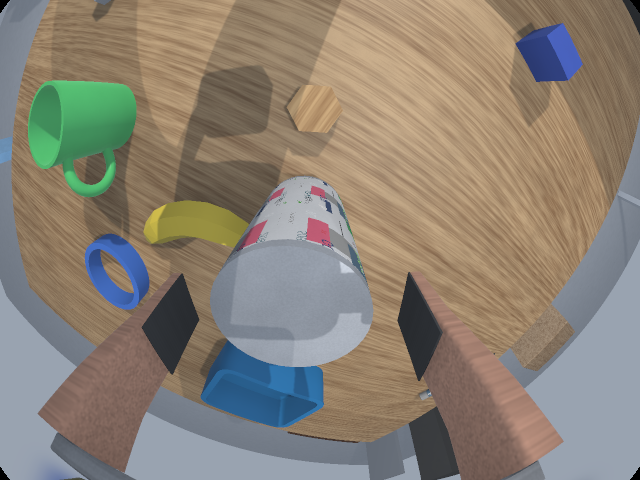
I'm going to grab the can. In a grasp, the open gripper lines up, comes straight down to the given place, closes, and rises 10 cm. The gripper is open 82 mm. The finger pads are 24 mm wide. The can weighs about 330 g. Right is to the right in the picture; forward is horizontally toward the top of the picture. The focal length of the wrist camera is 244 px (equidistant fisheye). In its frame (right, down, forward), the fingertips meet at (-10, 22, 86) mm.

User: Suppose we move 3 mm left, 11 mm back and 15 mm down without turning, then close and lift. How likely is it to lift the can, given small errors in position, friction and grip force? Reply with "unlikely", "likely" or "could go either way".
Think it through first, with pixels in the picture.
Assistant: Open fingertips: (205, 296) and (382, 296)
Their height above the table: 108 mm
Way in: clear.
The fingers overlap it by 14 mm from their tips.
Width at the pads: 65 mm
Once gripped, the pads press on it head-on.
Weight: about 330 g
Center of mass: (299, 248), 1 mm horizontally from the middle of where it's gripped
The pads can hold that.
Answer: likely
